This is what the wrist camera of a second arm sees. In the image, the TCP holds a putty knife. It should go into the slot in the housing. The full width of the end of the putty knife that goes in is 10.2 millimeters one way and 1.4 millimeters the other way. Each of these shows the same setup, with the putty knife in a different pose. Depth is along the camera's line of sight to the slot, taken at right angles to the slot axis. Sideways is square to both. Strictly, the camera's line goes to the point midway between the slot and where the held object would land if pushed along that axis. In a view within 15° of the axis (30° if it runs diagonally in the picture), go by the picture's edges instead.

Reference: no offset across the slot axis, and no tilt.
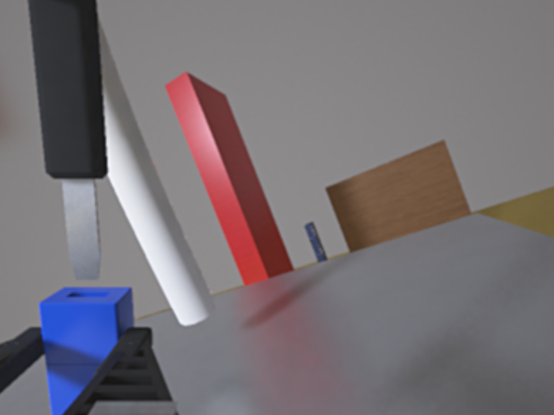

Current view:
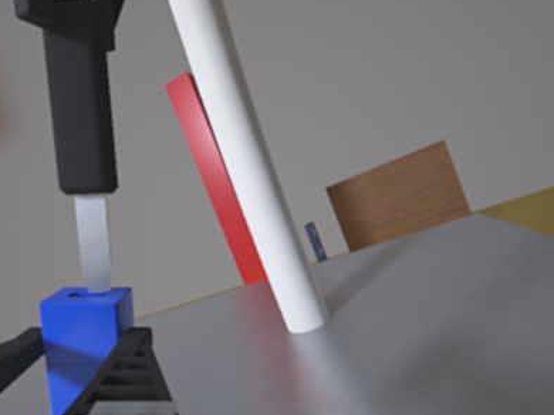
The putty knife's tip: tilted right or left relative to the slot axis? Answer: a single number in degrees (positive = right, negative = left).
1

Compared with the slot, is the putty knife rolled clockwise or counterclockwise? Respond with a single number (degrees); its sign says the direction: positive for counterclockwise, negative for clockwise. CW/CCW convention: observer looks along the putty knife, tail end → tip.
-1

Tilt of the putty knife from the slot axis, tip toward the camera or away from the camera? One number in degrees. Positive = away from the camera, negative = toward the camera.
-6

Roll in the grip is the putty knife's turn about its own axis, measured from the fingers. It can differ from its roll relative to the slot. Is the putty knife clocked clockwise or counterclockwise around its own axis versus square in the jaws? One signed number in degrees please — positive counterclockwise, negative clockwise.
27

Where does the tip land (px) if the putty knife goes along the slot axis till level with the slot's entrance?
x=99, y=293

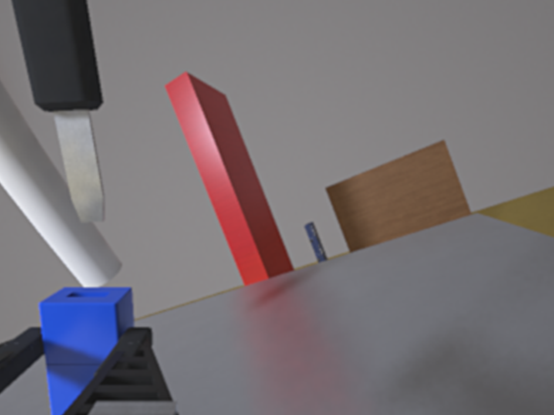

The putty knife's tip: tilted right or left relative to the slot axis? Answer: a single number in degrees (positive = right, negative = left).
6

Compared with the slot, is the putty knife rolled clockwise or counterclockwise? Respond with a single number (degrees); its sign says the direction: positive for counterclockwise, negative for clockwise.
-1

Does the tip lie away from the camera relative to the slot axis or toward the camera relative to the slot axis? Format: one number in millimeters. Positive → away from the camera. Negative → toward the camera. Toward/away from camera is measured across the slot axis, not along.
-2.5

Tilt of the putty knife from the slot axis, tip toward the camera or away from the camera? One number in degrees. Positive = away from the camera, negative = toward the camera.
7

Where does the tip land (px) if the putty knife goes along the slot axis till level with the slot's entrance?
x=98, y=295

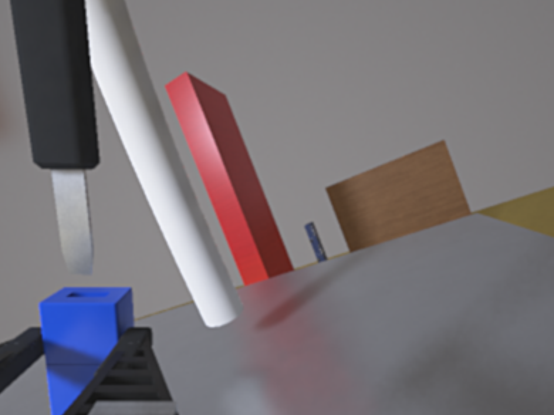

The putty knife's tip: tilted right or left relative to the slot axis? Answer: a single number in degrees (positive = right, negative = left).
1

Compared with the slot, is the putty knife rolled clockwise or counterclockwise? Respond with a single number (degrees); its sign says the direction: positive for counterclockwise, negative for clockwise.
-6

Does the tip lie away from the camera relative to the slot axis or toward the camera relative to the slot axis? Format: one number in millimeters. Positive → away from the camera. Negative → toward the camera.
-3.2

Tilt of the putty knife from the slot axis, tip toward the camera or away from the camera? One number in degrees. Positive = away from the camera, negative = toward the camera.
5

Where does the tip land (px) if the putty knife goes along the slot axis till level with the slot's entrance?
x=82, y=298

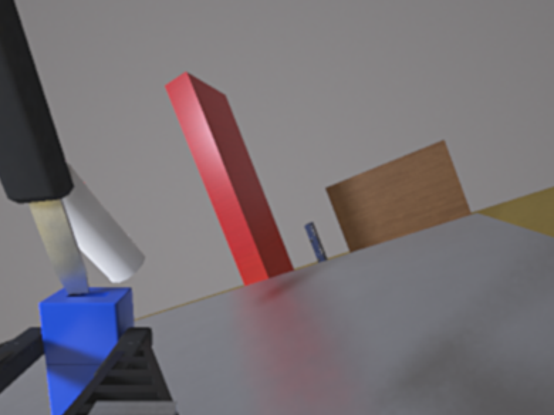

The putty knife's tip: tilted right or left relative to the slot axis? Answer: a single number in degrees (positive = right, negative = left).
12

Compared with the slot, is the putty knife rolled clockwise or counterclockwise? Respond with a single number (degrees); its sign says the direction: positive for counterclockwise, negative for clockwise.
-3

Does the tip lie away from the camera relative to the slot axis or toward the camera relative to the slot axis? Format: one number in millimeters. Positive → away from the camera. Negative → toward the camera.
1.5

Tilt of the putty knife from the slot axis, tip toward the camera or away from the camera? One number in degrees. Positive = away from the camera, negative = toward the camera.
10

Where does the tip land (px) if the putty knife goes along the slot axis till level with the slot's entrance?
x=78, y=294
